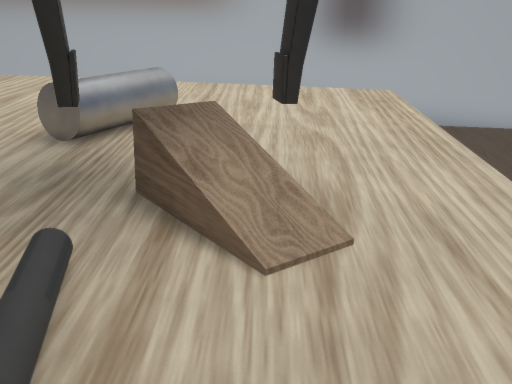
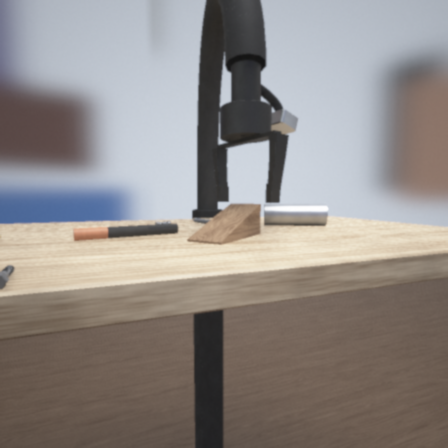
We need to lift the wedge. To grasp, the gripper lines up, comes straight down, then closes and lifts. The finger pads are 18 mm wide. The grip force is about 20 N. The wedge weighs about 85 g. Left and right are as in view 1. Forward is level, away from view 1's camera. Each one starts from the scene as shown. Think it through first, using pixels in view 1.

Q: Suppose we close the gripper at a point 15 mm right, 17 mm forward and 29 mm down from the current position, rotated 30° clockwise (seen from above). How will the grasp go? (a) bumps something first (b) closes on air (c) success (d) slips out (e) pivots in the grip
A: Open fingertips: (130, 138) and (300, 157)
Their height above the table: 18 mm
Way in: clear.
The fingers overlap it by 28 mm from their tips.
They meet a corner or a slope.
That's too steep for friction to hold.
Answer: d

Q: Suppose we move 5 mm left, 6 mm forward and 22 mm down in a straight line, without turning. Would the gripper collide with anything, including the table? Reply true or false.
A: Path of the gripper's tip: (182, 102) to (174, 138)
Height above the table: 48 mm to 26 mm
Nothing is in the way.
Answer: false
